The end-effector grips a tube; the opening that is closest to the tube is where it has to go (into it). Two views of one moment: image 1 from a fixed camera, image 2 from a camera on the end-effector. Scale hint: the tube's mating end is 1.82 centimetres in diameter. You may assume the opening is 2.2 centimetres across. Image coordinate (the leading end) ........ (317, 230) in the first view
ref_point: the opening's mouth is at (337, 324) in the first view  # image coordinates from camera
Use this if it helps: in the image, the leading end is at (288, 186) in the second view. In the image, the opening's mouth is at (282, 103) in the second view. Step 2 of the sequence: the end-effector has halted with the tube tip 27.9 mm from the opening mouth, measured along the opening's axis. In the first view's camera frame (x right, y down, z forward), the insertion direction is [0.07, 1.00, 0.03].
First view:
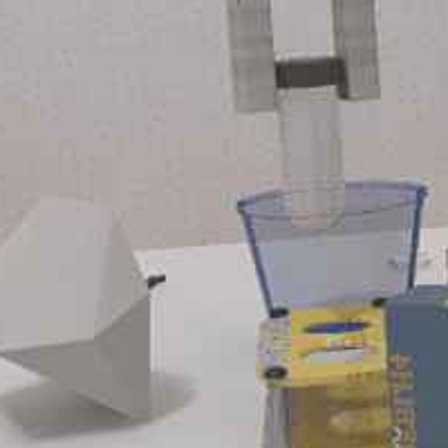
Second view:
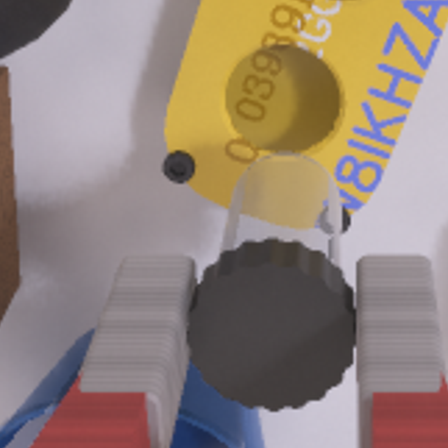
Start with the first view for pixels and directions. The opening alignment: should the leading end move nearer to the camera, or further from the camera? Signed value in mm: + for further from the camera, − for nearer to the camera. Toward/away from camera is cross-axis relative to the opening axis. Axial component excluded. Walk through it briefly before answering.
The first view: leading end at (317, 230), opening at (337, 324)
The second view: leading end at (288, 186), opening at (282, 103)
Let g be the gap along the axis, d the offset away from the first view's camera, and s the offset to the right in the first view
s ≈ -3.9 mm
In the first view it looks 28.0 mm out along the axis: 0.97 g + 0.23 d = 28.0
In the second view it looks 13.6 mm out along the axis: 0.34 g + 0.92 d - 0.18 s = 13.6
Solving: g = 28.0 mm, d = 3.7 mm
So: -3.7
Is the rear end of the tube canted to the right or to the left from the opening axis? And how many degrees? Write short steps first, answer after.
Leading end at (317, 230)
50 mm back along its center line: (305, 65)
If it were straight, that would be at (305, 65)
The difference has a component of 0.1 px to the right
At about 3.36 px/mm, that's 0.1 / 3.36 = 0.0 mm
Its rear end leans asin(0.0 / 50) = 0° that way
So: 0°
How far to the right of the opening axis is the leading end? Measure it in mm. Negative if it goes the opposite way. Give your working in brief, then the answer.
Leading end at (317, 230), opening at (337, 324)
Gap along the axis ≈ 27.9 mm
Pushed straight in, it lands at (323, 322)
Its miss has a component of 13.2 px to the left
Scale that way ≈ 3.35 px/mm
Offset = 13.2 / 3.35 = 3.9 mm
So: -3.9
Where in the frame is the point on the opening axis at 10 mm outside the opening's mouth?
(334, 290)
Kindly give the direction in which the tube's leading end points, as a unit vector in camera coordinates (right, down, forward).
[0.07, 1.00, 0.05]
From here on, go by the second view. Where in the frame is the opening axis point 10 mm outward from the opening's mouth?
(279, 122)
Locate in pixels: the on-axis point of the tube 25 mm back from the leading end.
(281, 250)
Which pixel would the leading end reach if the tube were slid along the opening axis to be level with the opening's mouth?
(295, 126)
